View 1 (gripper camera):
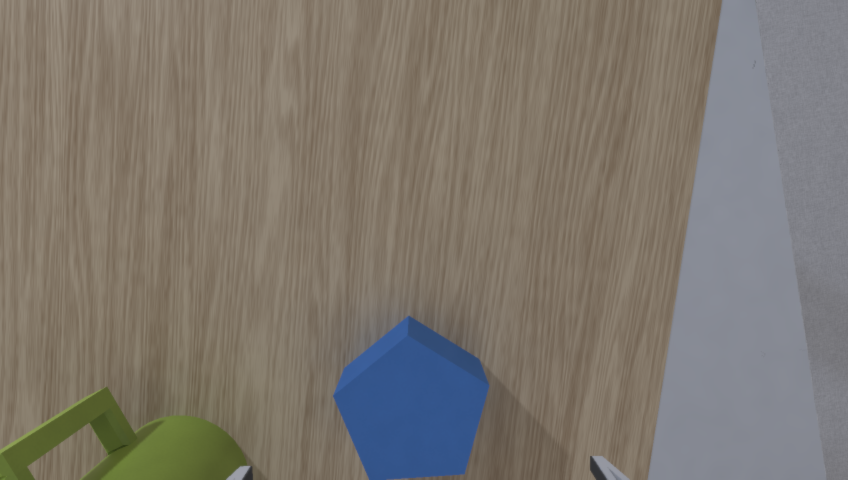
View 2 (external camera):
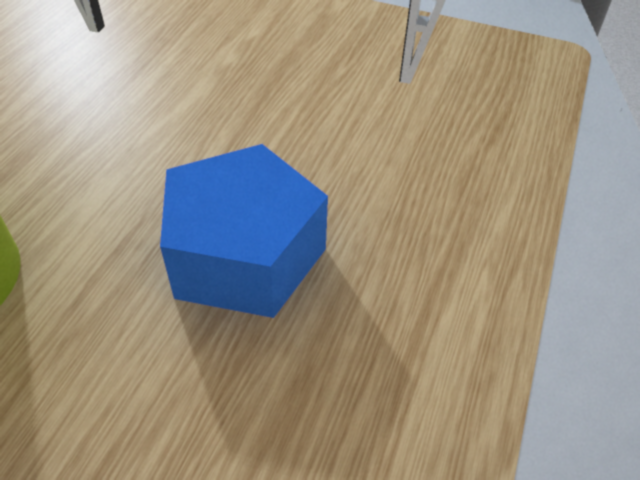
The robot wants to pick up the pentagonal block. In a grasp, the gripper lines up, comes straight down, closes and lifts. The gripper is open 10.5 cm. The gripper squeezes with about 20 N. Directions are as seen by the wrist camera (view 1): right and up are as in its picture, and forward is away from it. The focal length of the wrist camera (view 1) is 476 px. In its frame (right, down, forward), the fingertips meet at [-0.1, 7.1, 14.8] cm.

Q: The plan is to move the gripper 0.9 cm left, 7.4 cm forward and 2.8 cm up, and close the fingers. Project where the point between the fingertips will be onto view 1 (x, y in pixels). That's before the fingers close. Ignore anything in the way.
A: [404, 331]

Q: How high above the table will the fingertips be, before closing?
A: 1.7 cm

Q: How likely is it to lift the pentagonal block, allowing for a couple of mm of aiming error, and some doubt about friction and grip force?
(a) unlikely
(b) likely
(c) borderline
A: a
